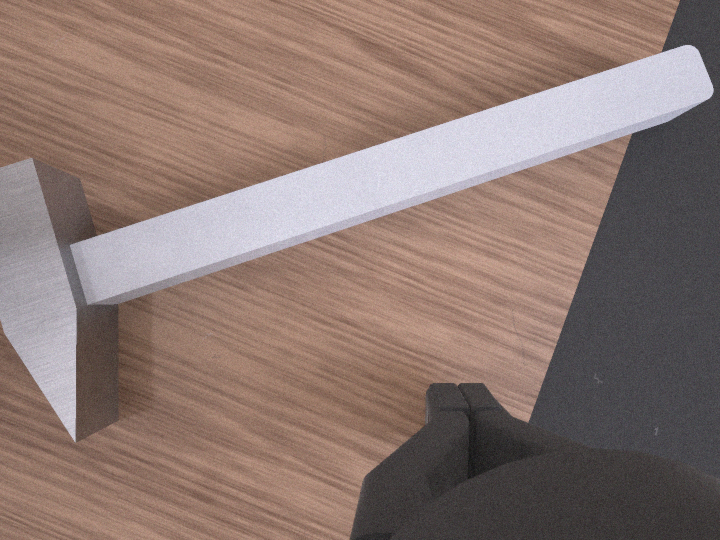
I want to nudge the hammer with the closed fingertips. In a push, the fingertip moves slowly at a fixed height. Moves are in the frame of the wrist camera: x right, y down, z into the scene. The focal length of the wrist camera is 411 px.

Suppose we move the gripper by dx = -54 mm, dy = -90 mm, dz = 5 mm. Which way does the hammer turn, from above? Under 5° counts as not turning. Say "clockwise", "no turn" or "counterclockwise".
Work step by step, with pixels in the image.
The push goes from [455, 422] to [287, 143].
In the image, it goes mostly up.
The center of mass is at [105, 262].
The push's line passes right of the center of mass.
Pushing up, right of the center of mass, turns it counterclockwise.
Answer: counterclockwise
